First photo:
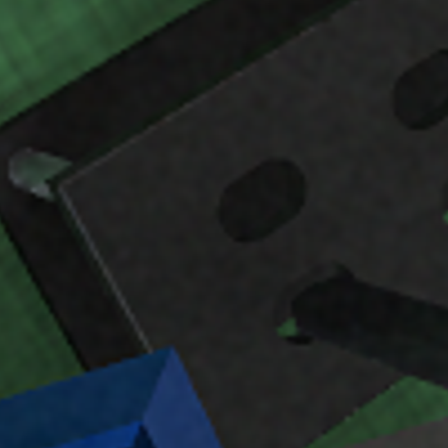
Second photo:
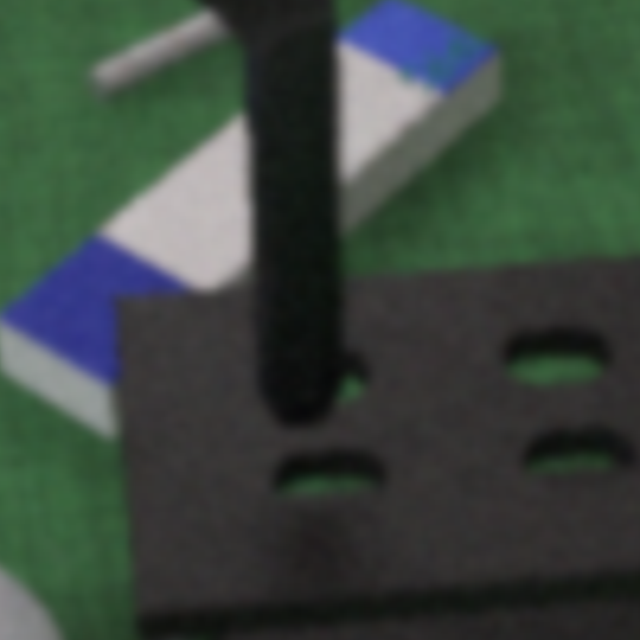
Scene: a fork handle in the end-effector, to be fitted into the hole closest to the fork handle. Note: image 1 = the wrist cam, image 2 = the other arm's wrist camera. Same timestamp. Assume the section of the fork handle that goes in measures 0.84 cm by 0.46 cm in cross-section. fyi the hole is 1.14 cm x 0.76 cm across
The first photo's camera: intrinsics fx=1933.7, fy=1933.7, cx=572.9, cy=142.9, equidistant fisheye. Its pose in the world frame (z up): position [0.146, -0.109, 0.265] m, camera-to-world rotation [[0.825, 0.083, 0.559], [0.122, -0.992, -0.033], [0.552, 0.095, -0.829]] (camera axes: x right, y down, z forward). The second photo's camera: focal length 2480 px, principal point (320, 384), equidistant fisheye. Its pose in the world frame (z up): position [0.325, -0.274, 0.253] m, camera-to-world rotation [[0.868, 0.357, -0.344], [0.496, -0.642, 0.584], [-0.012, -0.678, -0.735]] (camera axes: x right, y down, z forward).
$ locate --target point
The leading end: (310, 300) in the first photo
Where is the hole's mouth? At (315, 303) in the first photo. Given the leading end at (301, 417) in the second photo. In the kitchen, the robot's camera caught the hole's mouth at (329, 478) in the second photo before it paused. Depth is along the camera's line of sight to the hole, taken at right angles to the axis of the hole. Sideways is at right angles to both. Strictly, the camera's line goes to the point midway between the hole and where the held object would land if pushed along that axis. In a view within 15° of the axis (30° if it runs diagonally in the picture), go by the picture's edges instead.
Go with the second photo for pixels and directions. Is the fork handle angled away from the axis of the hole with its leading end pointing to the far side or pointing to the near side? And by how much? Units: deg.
1.1 degrees to the near side
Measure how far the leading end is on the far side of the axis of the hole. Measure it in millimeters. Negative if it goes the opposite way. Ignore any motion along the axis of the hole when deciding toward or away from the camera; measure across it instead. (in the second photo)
2.9
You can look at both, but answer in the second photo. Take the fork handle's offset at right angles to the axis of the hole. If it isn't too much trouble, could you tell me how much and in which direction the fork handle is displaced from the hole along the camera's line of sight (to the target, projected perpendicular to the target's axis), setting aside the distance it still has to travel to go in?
2.9 mm away from the camera
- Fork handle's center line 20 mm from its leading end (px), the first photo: (393, 329)
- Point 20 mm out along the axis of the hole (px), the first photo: (398, 334)
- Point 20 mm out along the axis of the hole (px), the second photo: (327, 336)
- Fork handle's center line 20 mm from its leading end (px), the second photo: (297, 267)
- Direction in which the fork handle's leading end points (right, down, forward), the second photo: [0.01, 0.69, 0.72]
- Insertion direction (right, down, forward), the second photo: [0.01, 0.68, 0.74]
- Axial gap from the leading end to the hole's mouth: 5.8 mm
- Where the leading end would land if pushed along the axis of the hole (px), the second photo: (303, 456)
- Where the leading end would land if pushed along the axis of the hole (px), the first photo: (288, 291)
